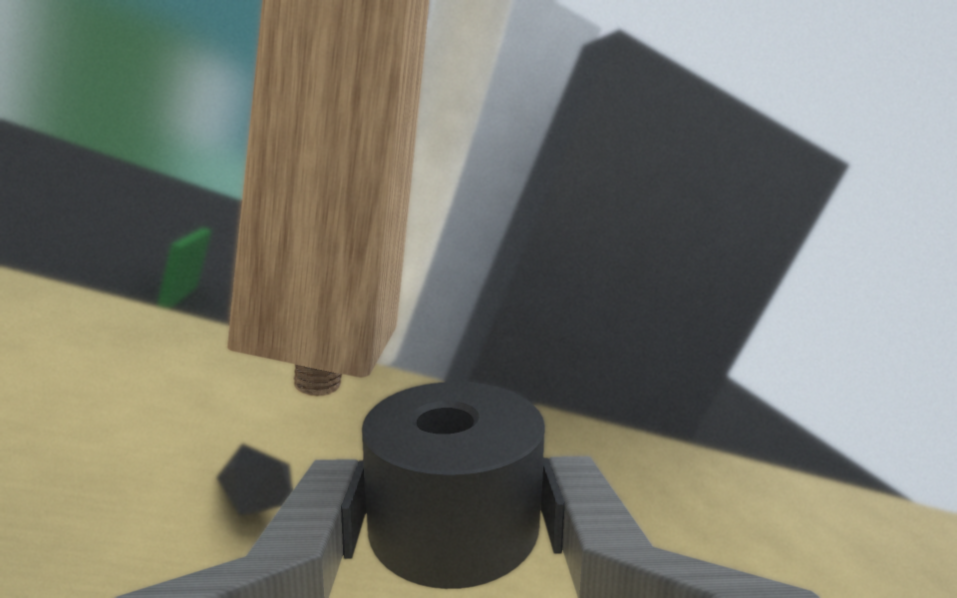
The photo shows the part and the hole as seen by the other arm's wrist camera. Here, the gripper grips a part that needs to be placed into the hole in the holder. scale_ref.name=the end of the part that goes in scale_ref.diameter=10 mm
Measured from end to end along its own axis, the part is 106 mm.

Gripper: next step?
Swing the part's back end 9 degrees left and 8 degrees away from the camera, pivoting on its tip. Shift the part 25 mm right and 18 mm toward the camera. Then slide it straight in.
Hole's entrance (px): (445, 416)
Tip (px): (317, 384)
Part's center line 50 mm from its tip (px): (341, 147)
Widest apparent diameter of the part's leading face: 47 px
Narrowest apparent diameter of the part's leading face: 24 px
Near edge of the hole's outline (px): (450, 430)
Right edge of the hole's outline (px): (473, 413)
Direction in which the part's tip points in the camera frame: [-0.20, 0.92, 0.33]
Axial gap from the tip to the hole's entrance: 1 mm
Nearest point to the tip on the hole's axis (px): (445, 410)
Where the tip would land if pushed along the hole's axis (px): (317, 389)
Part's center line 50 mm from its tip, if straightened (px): (298, 142)
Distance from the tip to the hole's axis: 31 mm
